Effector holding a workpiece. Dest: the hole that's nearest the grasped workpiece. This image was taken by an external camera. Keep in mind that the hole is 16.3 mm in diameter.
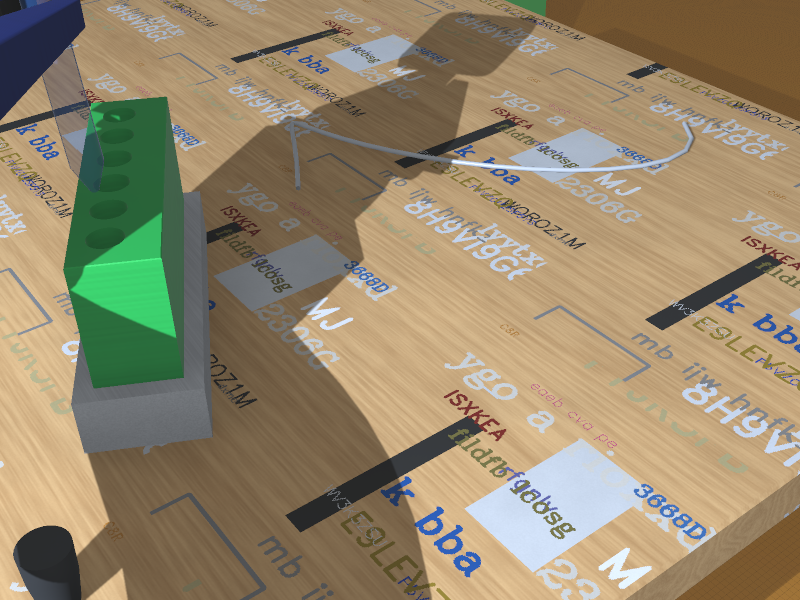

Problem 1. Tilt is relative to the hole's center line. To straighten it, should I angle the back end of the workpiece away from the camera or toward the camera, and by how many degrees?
Toward the camera, 4 degrees
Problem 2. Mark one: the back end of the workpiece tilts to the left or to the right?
left
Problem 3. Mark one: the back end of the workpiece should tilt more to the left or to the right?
right
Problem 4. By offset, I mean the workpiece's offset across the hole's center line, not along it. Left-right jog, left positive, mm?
-3.8 mm
